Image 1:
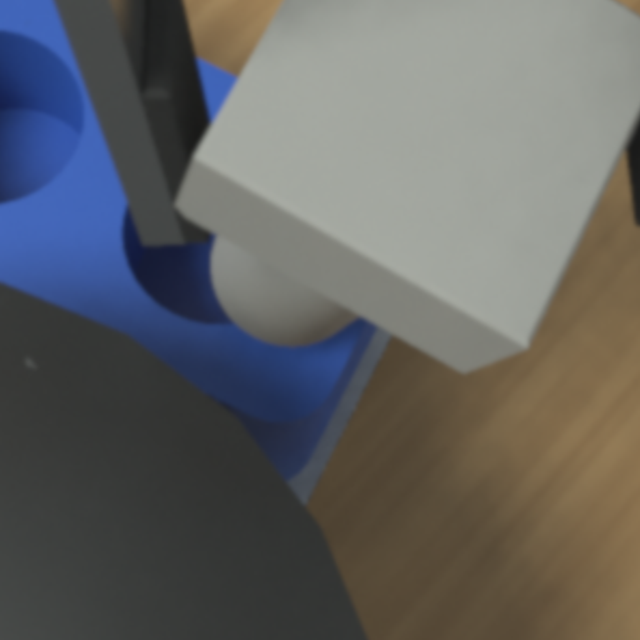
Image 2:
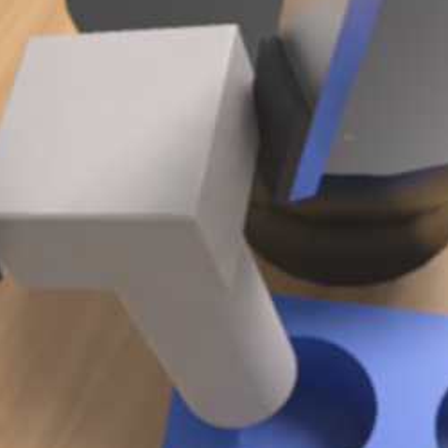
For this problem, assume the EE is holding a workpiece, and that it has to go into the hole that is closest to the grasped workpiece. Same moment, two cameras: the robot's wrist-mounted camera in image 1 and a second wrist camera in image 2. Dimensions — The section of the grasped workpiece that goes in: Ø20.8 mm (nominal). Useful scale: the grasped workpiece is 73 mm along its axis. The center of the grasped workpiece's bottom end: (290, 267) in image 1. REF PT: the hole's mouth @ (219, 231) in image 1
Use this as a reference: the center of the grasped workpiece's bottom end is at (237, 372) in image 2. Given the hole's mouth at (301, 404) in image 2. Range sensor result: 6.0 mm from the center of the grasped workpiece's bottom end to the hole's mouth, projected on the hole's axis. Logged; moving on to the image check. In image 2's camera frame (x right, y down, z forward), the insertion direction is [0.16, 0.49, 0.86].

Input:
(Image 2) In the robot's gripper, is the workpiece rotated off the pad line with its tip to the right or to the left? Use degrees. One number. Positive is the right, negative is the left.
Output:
+13.8

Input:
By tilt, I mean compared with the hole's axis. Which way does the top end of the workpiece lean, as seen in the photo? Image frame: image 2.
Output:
Left

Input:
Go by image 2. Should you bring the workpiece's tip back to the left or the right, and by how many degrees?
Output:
The left, 8.9°

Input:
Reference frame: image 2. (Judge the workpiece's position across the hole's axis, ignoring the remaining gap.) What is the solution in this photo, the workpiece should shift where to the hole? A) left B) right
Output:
B

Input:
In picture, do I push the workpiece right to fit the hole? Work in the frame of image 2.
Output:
Yes

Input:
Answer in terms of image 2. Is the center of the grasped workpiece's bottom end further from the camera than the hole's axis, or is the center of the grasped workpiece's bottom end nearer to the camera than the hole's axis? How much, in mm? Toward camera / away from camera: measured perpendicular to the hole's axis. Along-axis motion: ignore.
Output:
Further, 4.9 mm

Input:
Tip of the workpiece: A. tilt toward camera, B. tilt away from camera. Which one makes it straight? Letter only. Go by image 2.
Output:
B

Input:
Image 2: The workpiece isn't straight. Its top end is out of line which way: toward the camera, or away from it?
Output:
away

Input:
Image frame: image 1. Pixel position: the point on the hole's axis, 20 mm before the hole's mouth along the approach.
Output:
(219, 173)

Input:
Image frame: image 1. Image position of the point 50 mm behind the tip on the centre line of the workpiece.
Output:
(381, 168)

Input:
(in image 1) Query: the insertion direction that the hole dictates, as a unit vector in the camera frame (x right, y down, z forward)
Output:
[-0.09, 0.28, 0.95]

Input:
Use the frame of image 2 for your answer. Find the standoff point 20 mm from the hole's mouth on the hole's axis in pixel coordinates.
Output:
(299, 362)

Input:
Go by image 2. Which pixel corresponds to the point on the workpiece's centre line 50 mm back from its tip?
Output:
(154, 217)

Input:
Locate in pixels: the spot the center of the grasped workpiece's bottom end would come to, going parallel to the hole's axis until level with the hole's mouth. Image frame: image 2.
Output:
(239, 384)

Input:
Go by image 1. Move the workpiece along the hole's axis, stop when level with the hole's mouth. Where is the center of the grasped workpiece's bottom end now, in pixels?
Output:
(288, 282)

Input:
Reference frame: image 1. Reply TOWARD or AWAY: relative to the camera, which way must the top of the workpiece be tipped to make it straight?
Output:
AWAY

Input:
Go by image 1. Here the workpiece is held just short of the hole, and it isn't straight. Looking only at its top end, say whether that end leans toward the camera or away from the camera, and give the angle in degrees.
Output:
Toward the camera, 7.7°
